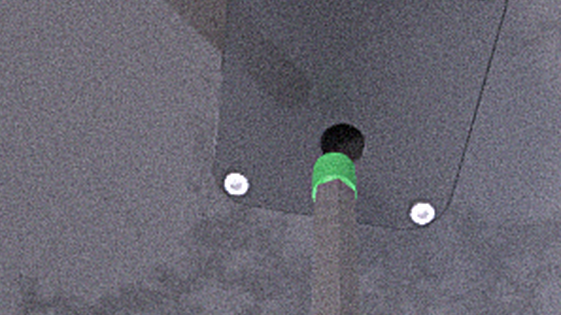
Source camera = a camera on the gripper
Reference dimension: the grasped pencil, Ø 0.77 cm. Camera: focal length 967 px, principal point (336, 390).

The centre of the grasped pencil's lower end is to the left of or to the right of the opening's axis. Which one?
Left
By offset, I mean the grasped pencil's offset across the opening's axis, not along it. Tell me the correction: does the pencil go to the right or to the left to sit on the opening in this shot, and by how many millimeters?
To the right, 1.6 millimeters
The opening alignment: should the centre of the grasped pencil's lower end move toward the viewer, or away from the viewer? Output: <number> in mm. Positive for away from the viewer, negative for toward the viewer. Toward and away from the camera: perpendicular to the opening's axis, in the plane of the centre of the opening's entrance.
2.1
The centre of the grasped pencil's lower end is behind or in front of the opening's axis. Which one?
In front
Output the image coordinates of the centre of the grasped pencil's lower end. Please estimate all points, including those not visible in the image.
(334, 169)
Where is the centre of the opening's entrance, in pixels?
(342, 145)
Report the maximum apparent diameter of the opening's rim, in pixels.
44 px
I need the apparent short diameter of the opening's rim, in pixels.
40 px
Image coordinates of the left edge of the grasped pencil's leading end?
(318, 169)
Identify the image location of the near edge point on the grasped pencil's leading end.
(334, 155)
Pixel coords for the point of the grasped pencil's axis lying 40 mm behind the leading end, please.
(335, 294)
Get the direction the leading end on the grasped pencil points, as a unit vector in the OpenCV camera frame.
[0.00, -0.65, 0.76]
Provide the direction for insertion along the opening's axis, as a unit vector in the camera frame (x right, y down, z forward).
[0.00, -0.65, 0.76]
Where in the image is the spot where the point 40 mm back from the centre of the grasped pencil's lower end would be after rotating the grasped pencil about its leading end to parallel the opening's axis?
(333, 294)
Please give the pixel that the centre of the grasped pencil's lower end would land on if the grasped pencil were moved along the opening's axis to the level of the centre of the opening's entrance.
(334, 135)
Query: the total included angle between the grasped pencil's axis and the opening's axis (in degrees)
0°
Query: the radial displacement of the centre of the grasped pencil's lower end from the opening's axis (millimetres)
2.6 mm
